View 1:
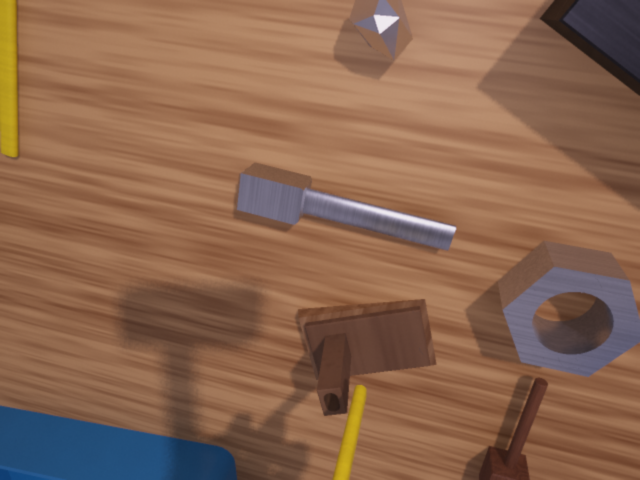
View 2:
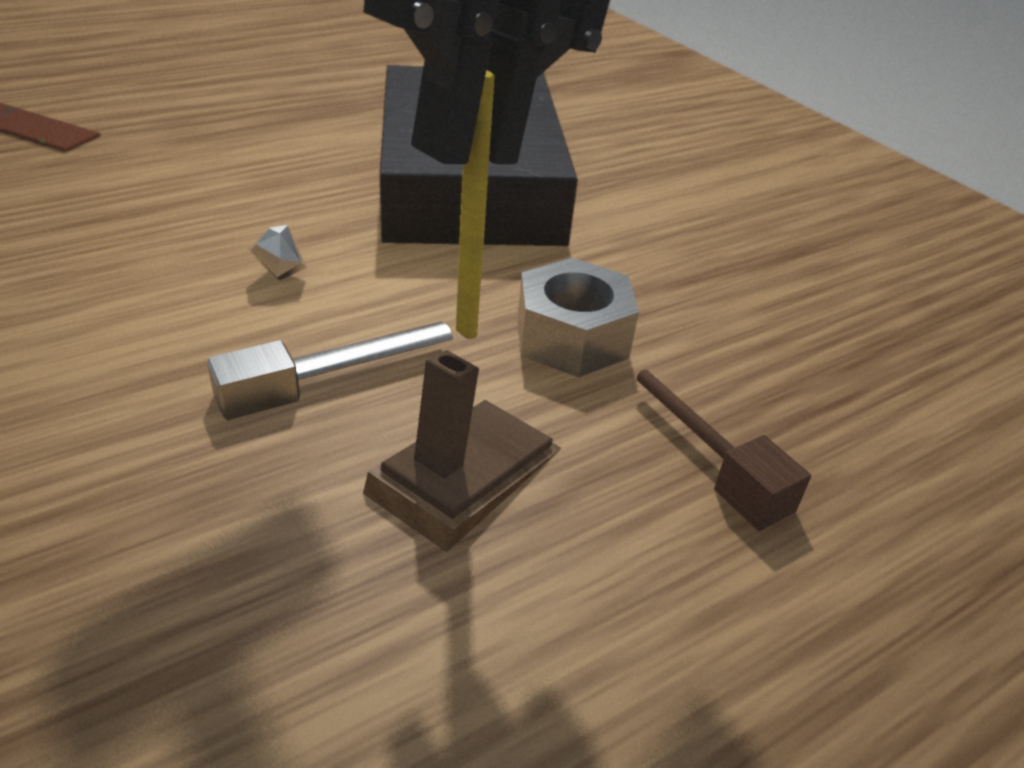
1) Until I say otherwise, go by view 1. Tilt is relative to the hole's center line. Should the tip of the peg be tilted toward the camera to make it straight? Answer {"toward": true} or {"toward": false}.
{"toward": false}
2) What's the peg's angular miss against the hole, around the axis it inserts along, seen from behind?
13.1 degrees clockwise
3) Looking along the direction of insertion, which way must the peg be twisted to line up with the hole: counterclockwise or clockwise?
counterclockwise
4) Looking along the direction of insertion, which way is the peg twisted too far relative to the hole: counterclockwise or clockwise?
clockwise
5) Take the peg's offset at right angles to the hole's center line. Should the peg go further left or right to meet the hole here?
left
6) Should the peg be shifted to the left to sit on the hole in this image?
Yes
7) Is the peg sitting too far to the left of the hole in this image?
No
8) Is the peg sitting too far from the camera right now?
No
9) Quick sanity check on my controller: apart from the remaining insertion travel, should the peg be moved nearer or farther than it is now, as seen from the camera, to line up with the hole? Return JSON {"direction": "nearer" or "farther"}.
{"direction": "farther"}
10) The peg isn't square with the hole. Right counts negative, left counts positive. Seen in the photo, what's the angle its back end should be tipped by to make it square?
-7.2°
